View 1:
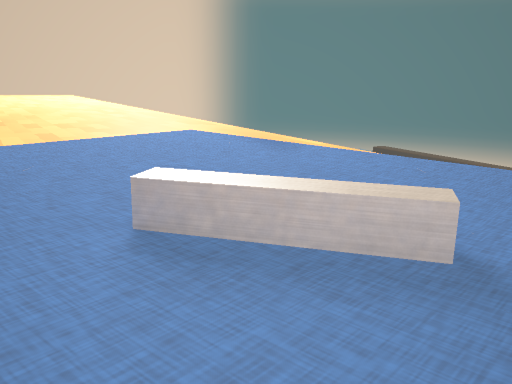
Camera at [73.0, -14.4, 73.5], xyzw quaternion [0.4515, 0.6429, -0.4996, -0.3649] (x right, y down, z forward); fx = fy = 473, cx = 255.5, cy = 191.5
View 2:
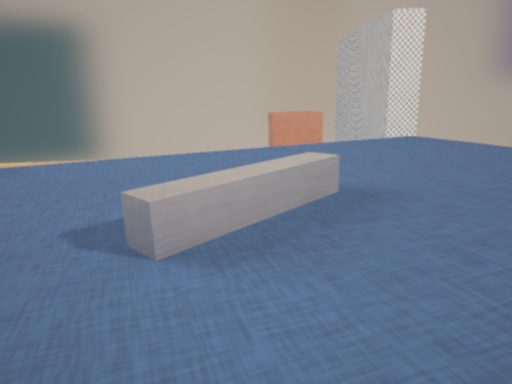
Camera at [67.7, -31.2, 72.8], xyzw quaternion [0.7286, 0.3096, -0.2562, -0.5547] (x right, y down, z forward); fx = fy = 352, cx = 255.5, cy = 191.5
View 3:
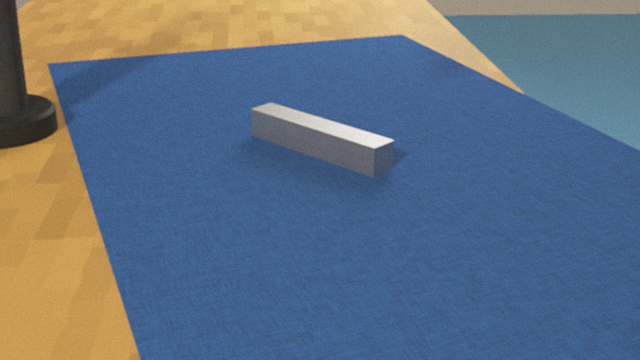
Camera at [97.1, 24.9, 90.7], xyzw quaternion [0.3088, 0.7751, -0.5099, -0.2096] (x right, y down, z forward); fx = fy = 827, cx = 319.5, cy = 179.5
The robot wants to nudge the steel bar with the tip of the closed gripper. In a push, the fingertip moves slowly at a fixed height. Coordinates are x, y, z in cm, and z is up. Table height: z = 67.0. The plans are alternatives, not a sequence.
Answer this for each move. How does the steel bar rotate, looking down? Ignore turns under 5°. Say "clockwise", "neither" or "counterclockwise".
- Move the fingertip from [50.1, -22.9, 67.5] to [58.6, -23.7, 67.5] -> counterclockwise
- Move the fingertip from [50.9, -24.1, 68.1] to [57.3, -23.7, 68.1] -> counterclockwise
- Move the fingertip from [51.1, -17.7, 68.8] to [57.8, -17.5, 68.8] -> clockwise
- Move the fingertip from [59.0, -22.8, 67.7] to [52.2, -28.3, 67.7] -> clockwise
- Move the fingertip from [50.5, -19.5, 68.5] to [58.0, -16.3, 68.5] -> clockwise
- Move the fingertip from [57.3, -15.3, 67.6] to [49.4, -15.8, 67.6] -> counterclockwise
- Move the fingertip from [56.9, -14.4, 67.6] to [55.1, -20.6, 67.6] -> neither
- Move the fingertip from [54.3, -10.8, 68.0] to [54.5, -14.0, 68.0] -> neither
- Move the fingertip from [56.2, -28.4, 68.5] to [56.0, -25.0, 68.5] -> neither
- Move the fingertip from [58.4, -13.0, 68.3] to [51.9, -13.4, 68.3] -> counterclockwise
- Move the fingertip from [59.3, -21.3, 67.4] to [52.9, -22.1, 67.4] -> clockwise
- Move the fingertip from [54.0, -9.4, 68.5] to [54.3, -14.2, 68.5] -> neither
